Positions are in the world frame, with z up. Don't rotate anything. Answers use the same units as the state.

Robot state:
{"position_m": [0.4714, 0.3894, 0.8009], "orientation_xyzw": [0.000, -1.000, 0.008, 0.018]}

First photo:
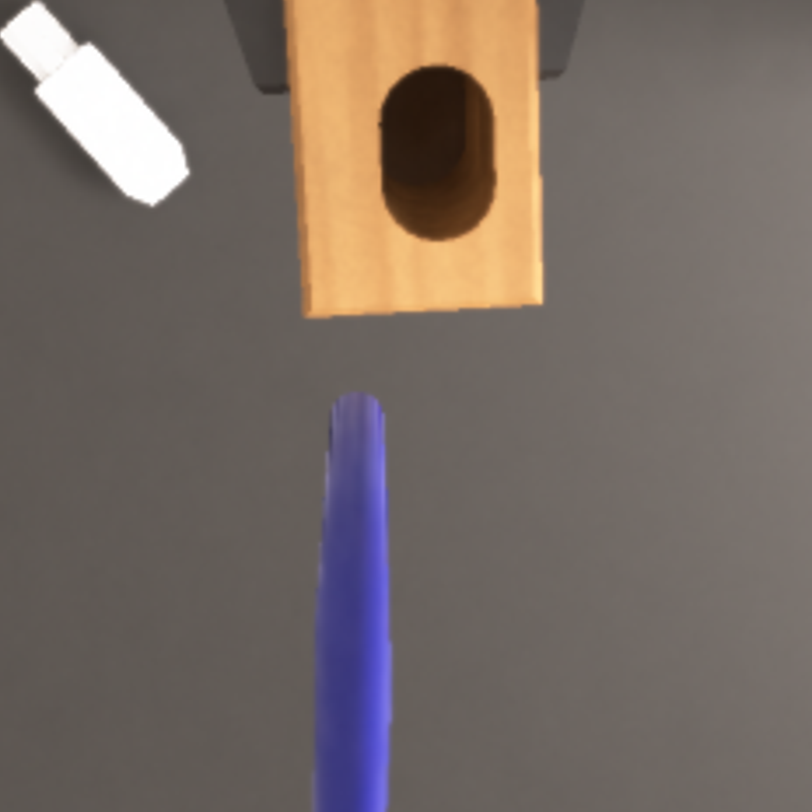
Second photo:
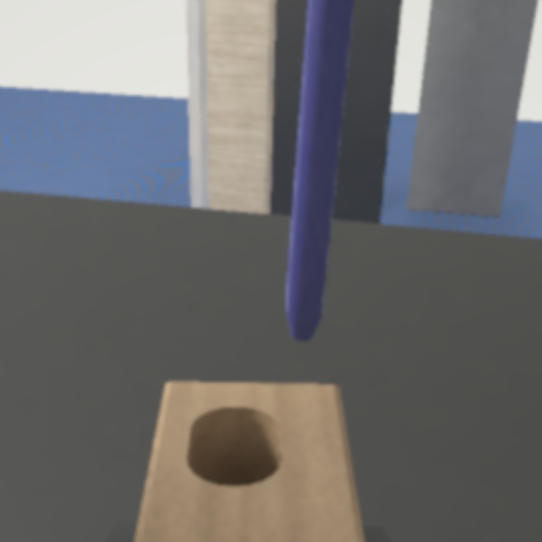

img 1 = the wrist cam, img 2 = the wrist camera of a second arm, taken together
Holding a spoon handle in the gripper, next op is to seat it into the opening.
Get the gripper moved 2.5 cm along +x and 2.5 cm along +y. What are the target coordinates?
[0.4964, 0.4144, 0.8009]
